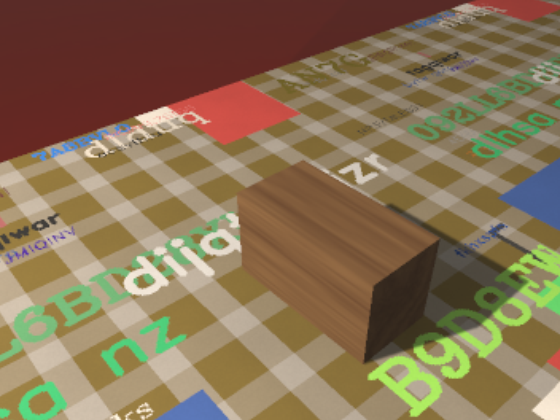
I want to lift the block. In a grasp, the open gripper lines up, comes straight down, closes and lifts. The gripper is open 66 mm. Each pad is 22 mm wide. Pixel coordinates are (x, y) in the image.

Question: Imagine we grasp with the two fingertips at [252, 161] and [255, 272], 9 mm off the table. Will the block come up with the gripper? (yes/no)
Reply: no
